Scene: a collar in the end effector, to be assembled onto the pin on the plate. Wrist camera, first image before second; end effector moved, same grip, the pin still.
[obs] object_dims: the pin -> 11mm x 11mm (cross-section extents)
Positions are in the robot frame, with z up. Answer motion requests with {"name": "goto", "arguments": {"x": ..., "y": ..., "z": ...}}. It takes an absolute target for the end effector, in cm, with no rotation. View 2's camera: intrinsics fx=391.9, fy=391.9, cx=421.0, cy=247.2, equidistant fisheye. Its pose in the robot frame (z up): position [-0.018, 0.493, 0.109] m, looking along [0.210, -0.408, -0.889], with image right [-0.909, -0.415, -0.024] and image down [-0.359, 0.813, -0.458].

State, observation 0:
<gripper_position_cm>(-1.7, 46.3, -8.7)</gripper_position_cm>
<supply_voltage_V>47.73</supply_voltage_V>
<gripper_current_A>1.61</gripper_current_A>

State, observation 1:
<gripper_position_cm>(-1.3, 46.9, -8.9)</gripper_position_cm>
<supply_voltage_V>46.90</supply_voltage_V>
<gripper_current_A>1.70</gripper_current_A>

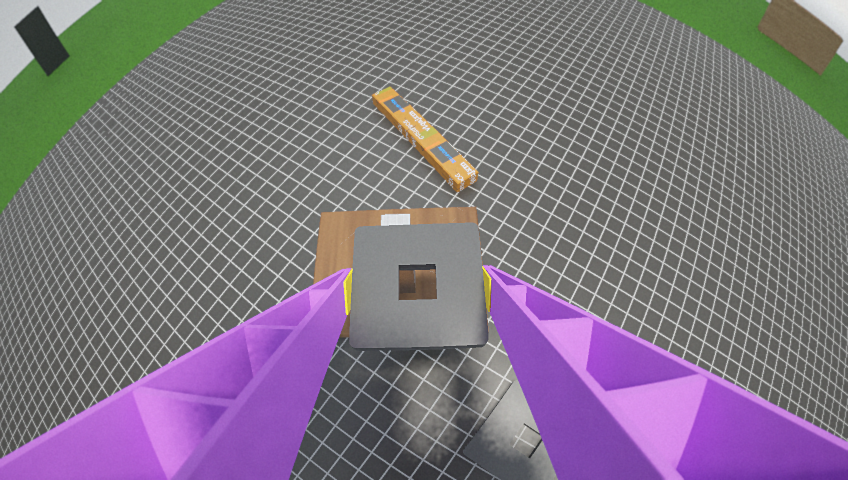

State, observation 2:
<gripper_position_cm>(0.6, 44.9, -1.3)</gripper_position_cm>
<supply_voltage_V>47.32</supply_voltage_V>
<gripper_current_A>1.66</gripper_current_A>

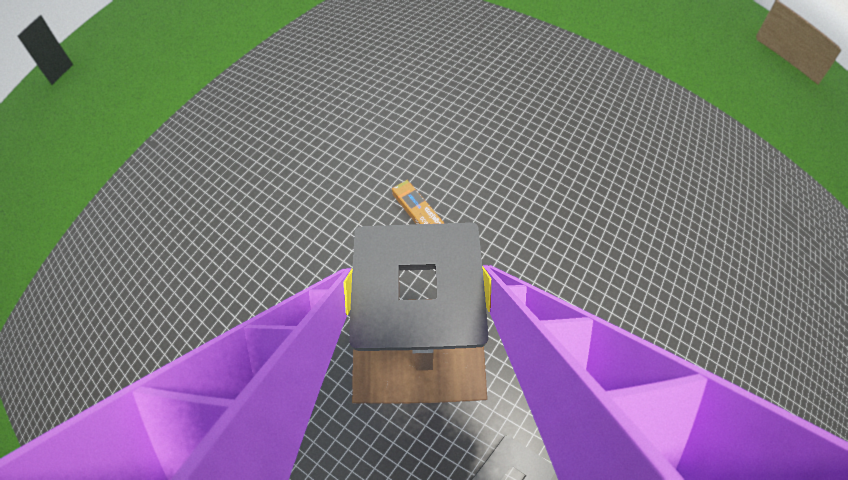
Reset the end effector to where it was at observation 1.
{"name": "goto", "arguments": {"x": -1.3, "y": 46.9, "z": -8.9}}

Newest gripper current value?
1.66 A

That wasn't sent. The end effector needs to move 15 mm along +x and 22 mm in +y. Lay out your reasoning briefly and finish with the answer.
Now at (0.6, 44.9, -1.3)
Move by (1.5, 2.2, 0.0)
x: 0.6 + 1.5 = 2.1
y: 44.9 + 2.2 = 47.1
z: -1.3 + 0.0 = -1.3
Answer: {"name": "goto", "arguments": {"x": 2.1, "y": 47.1, "z": -1.3}}
